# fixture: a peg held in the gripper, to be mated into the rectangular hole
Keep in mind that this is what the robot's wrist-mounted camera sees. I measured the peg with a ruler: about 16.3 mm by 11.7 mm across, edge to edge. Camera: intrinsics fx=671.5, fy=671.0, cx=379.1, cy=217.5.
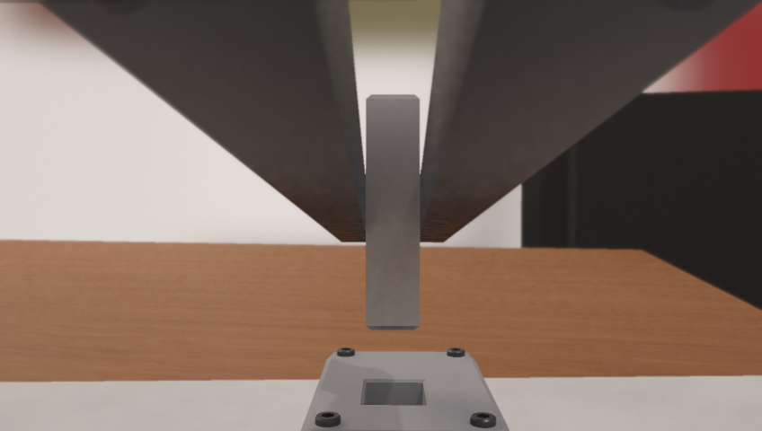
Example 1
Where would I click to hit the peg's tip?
[392, 323]

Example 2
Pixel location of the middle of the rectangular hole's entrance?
[394, 391]

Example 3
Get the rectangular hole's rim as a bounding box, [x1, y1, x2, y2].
[363, 379, 427, 404]

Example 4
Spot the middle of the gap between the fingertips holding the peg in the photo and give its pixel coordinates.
[392, 221]

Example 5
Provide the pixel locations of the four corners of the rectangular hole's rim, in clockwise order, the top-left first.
[366, 379], [422, 380], [427, 404], [363, 404]

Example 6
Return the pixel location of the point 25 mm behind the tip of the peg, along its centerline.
[392, 214]

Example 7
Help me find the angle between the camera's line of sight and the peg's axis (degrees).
78°

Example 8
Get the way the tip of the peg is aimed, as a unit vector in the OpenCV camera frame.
[0.00, 1.00, 0.05]

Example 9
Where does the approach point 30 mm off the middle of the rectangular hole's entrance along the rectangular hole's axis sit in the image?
[394, 262]

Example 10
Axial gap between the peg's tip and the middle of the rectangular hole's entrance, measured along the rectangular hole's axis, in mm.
16 mm

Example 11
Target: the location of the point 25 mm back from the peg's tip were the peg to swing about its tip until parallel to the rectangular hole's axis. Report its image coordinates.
[392, 214]

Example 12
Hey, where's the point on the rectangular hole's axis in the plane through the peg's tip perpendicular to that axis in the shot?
[394, 322]

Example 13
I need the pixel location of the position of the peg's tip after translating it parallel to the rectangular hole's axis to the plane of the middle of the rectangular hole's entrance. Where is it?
[392, 392]

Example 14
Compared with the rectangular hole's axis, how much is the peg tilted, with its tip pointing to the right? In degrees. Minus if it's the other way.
0

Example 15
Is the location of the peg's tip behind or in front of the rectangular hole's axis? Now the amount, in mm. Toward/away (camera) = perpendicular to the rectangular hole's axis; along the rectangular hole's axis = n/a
in front, 1 mm

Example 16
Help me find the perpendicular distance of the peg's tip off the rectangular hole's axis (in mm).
1 mm

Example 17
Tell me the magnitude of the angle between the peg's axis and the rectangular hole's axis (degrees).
0°
